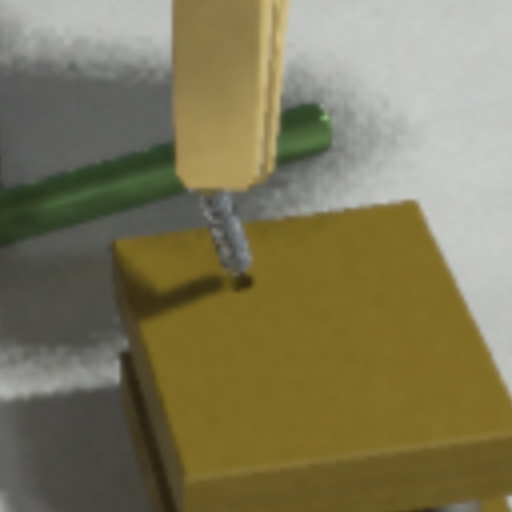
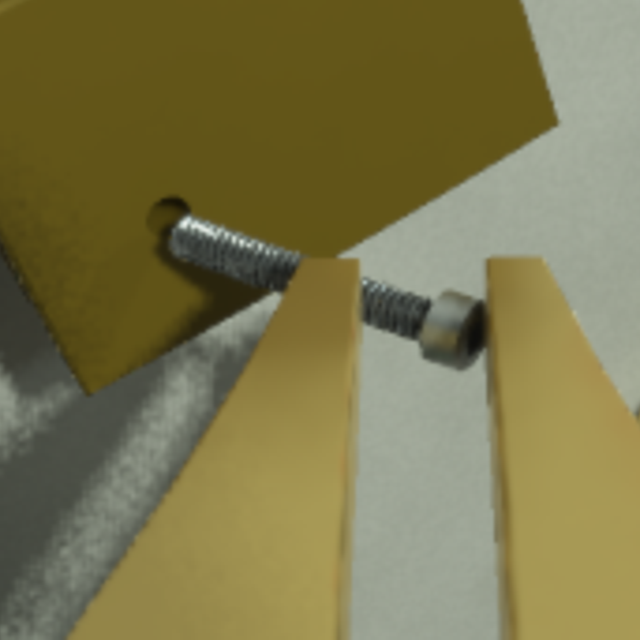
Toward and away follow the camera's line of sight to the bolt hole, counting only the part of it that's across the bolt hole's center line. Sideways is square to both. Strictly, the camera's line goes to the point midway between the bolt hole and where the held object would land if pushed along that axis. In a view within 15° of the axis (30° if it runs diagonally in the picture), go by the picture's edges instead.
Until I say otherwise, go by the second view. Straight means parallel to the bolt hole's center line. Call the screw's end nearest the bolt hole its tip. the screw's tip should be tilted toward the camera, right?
no
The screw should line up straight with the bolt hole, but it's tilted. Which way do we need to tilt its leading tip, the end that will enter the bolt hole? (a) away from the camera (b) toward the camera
a
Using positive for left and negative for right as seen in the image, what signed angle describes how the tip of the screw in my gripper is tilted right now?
28°
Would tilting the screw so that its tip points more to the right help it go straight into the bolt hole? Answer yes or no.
yes
